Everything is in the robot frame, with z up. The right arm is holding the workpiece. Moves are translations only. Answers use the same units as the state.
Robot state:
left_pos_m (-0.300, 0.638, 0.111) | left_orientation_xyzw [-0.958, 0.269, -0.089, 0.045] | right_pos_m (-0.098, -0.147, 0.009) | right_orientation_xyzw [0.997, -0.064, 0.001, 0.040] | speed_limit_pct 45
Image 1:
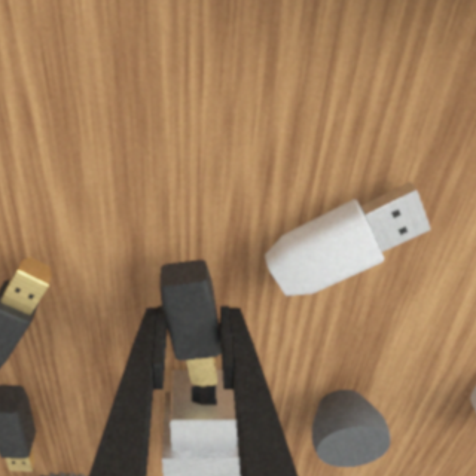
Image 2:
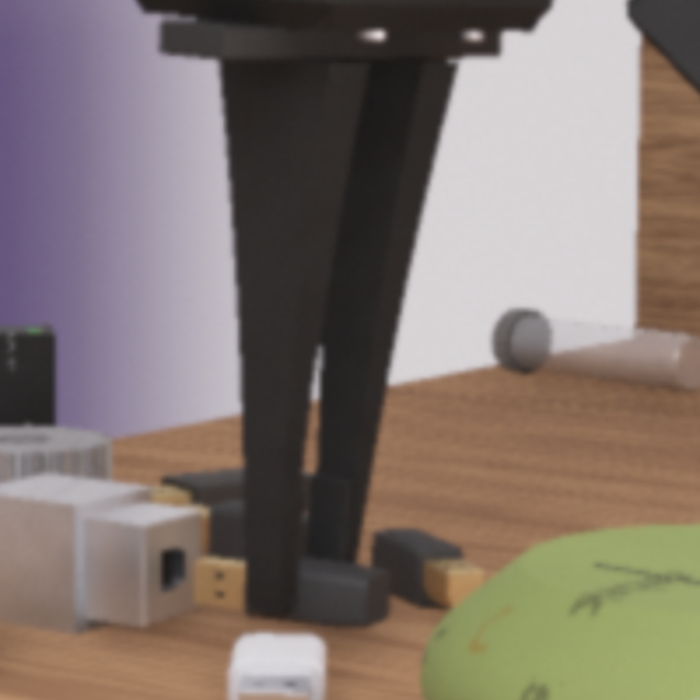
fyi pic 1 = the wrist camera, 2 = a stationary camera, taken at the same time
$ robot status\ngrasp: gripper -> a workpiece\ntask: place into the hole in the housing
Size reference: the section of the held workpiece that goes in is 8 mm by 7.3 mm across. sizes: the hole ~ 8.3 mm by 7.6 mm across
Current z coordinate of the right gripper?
0.009
